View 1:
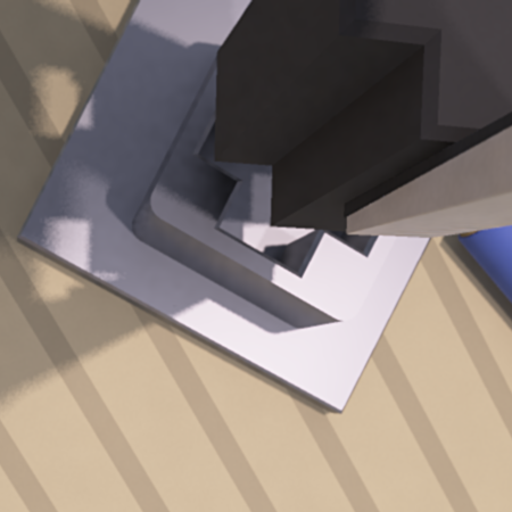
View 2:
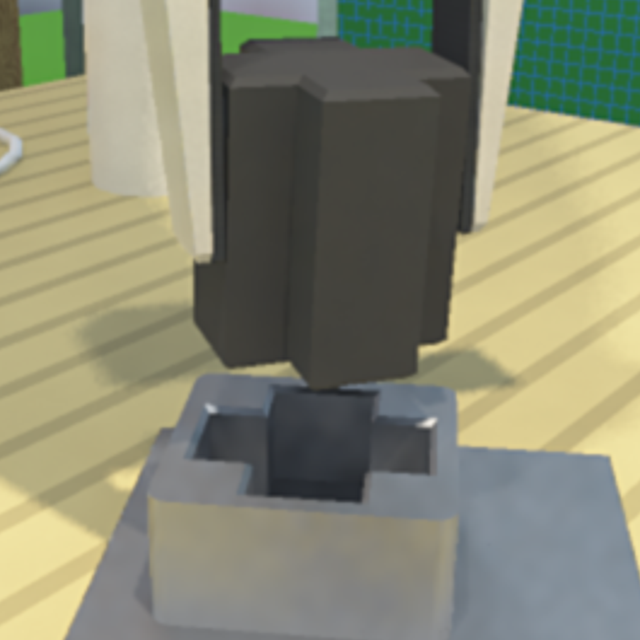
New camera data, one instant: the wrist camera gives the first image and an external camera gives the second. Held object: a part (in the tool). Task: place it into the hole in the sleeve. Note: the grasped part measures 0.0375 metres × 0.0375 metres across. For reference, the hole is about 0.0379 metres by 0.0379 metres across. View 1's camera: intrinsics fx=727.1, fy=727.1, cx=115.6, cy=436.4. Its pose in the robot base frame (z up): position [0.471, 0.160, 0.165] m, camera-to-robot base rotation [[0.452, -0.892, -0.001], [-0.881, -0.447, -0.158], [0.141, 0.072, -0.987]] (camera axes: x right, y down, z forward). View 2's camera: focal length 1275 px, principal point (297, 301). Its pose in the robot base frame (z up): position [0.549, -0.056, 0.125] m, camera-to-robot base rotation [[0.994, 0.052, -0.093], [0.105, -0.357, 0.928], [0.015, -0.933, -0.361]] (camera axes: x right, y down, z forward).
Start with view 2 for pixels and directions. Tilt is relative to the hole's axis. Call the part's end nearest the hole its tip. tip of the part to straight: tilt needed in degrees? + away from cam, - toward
-2°
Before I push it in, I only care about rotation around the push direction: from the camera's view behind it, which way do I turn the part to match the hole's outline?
Clockwise
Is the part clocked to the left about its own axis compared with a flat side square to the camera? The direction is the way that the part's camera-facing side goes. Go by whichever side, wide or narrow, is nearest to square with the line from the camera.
No
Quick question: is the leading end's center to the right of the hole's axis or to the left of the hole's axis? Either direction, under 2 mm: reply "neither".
neither
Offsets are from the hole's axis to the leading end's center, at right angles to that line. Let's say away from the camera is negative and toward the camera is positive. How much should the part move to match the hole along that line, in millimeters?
+4.7 mm
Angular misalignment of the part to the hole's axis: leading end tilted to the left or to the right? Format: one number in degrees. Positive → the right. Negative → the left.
-1
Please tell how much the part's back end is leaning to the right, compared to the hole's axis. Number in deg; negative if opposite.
1
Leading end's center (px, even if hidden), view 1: (319, 119)
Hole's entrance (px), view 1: (305, 161)
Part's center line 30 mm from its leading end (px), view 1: (424, 33)
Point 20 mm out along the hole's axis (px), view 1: (353, 124)
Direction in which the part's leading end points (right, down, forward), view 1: [-0.18, -0.06, 0.98]
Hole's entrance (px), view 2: (314, 438)
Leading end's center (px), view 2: (319, 337)
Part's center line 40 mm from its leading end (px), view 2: (331, 95)
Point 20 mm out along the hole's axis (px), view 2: (317, 325)
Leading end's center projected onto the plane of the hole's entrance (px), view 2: (317, 425)
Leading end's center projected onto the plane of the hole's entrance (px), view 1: (284, 149)
